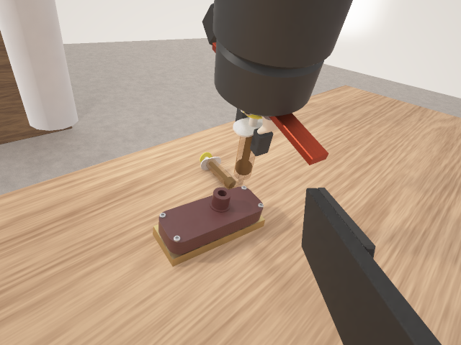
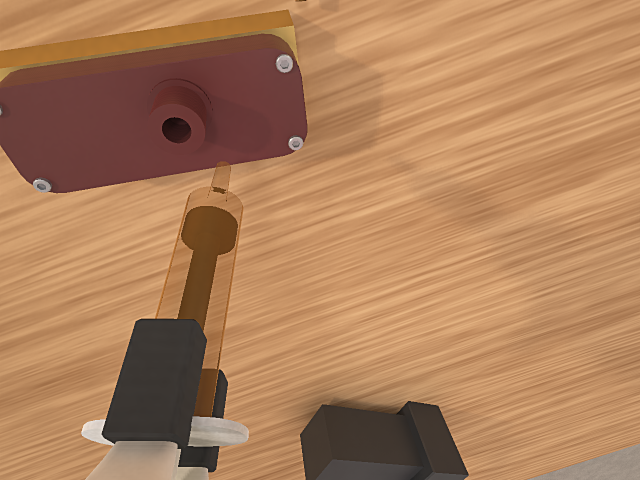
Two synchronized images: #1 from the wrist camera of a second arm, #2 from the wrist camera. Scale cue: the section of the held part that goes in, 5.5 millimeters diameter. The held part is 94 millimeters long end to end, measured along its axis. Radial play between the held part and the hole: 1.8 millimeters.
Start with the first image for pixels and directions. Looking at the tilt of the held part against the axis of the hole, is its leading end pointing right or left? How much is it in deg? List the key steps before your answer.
Leading end at (240,184)
50 mm back along its center line: (247,149)
If it were straight, that would be at (250,140)
The difference has a component of 1.5 px left
At about 1.17 px/mm, that's 1.5 / 1.17 = 1.3 mm
Its rear end leans asin(1.3 / 50) = 1° that way, so its leading end points right
So: 1° right

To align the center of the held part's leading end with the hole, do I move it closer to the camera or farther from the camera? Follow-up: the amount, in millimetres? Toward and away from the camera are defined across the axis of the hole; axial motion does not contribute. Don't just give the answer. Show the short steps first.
The first image: leading end at (240,184), hole at (222,193)
The second image: leading end at (224,166), hole at (176,130)
Let g be the gap along the axis, d the offset away from the first image's camera, and s the offset to the right in the first image
s ≈ 15.3 mm
In the first image it looks 12.1 mm out along the axis: 0.75 g + 0.67 d - 0.02 s = 12.1
In the second image it looks 7.2 mm out along the axis: 0.46 g - 0.86 d + 0.23 s = 7.2
Solving: g = 13.8 mm, d = 3.1 mm
So: 3.1 mm closer

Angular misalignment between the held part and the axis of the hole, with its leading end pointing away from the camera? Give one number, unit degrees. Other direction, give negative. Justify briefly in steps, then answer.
If it were straight, the held part would be seen about 51° from end-on
It's seen about 36° from end-on
Its rear end leans 51 - 36 = 15° closer to the camera, so its leading end points farther from the camera
So: 15
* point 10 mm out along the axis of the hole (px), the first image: (223,185)
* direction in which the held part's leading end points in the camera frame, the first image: [-0.10, 0.61, 0.79]
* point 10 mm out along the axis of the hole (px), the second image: (173,145)
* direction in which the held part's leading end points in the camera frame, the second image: [0.00, -0.79, 0.61]
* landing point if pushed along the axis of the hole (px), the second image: (224,145)
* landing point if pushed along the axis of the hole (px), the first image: (237,194)

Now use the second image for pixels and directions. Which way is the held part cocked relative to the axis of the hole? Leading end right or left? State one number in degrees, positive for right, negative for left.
7

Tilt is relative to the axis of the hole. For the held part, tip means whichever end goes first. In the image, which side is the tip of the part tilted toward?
Right

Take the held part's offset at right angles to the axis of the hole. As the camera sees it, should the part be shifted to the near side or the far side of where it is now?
the near side

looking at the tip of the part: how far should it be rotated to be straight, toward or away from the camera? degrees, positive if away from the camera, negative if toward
+13°

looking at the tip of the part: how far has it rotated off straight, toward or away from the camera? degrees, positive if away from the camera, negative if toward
-13°
